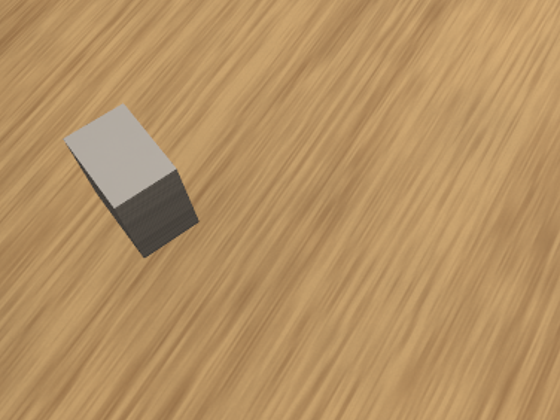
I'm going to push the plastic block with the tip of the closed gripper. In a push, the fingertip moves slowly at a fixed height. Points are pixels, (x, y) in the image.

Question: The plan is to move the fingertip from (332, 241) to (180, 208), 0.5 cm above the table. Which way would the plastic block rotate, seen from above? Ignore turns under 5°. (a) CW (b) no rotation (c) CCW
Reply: b
